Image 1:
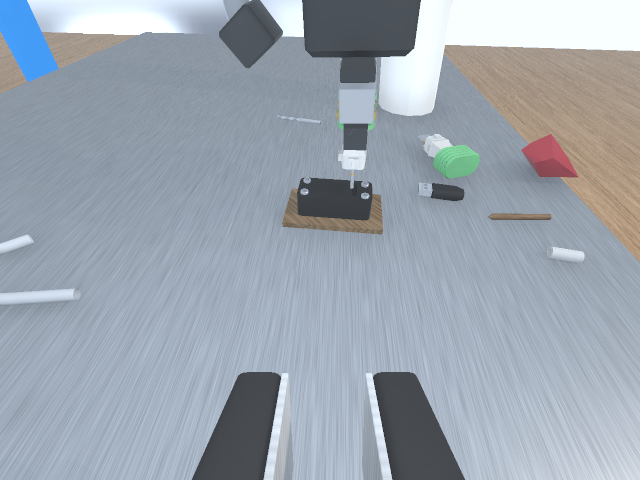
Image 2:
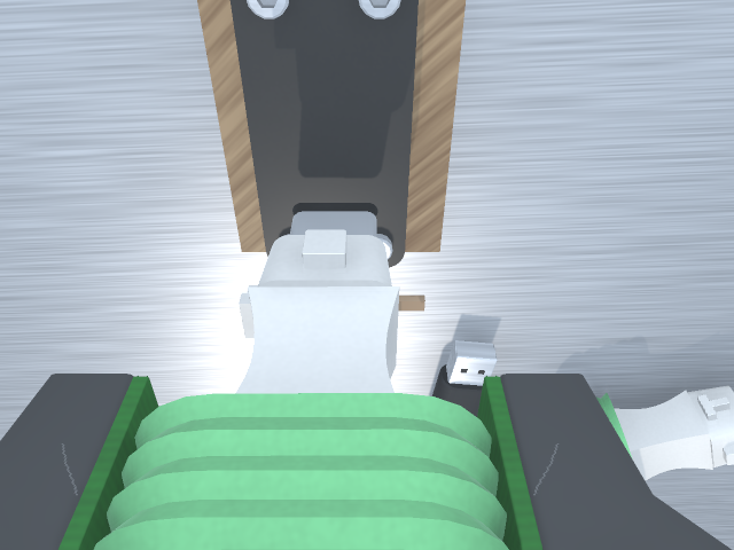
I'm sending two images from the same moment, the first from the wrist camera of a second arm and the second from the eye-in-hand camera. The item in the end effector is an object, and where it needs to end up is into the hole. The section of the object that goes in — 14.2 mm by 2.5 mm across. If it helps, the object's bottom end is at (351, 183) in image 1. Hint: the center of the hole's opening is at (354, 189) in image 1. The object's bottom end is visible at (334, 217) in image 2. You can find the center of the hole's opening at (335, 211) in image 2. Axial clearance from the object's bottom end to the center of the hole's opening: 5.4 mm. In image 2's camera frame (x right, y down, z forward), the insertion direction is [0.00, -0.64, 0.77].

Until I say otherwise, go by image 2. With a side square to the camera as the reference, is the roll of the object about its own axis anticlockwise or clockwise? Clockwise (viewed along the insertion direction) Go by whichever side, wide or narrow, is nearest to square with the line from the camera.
anticlockwise

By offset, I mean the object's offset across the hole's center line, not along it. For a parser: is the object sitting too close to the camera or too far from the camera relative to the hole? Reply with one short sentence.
It is too close to the camera.

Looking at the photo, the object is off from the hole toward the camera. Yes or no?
Yes

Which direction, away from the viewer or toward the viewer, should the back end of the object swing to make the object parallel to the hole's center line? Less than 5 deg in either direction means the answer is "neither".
neither
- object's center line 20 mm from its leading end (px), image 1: (353, 158)
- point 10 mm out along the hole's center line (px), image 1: (355, 178)
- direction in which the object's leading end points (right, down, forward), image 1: [0.01, 0.76, 0.65]
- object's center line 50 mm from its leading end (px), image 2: (314, 481)
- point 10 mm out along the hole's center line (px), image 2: (332, 244)
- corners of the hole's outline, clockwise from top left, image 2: (292, 202), (377, 202), (377, 219), (294, 219)
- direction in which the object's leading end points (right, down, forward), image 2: [0.00, -0.62, 0.78]
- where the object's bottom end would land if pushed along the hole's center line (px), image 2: (336, 200)
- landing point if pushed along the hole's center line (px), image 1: (351, 189)

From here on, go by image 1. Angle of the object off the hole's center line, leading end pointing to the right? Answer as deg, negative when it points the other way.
1
